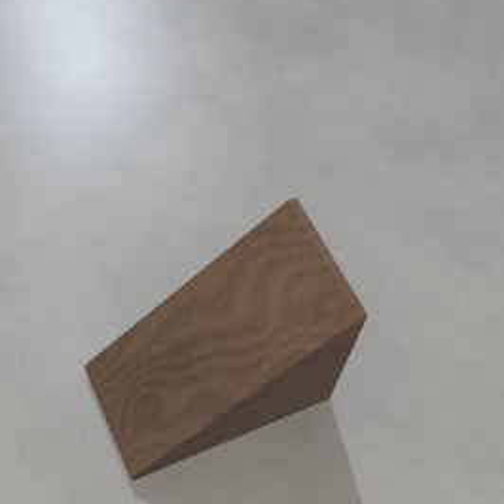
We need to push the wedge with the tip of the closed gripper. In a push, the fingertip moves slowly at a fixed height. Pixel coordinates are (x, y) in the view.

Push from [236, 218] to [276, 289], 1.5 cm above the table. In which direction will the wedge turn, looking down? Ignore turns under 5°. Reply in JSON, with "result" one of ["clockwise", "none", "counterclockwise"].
{"result": "clockwise"}
